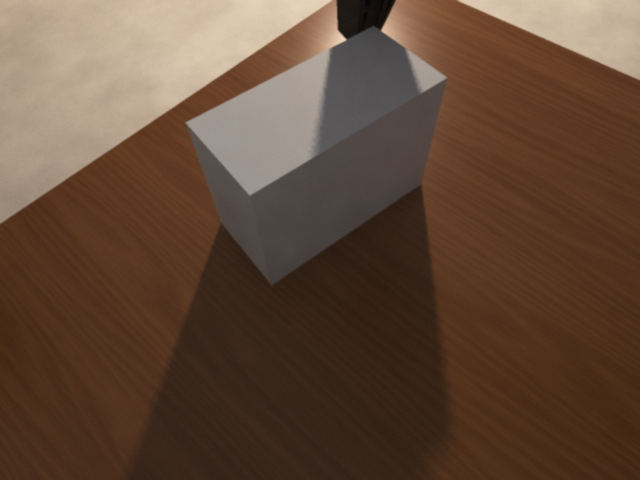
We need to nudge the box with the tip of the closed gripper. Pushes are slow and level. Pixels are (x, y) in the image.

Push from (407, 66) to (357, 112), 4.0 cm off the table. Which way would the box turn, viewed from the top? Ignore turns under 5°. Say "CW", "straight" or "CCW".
straight
